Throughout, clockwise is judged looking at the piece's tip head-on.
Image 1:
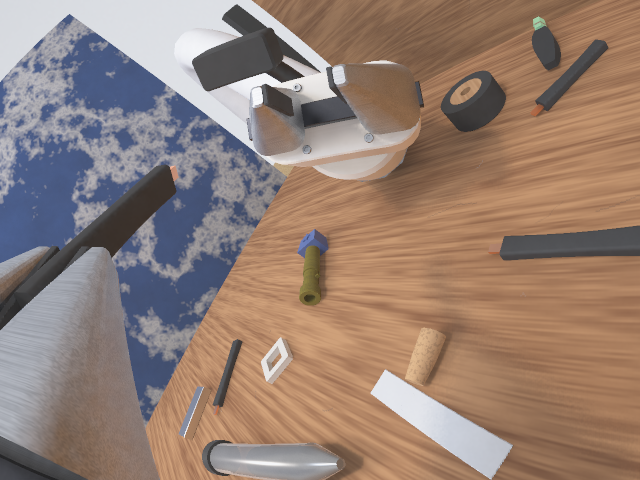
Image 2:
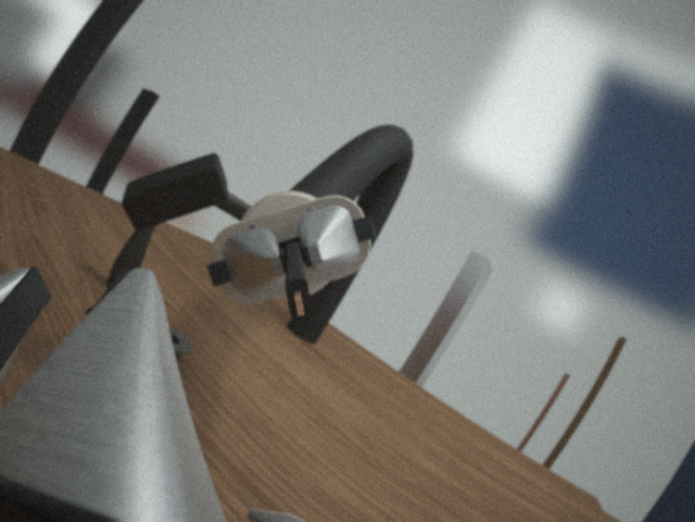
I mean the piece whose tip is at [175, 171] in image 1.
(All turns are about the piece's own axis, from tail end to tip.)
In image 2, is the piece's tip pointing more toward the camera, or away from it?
Toward
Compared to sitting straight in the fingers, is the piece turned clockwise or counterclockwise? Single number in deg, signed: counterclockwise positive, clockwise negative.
-6.5
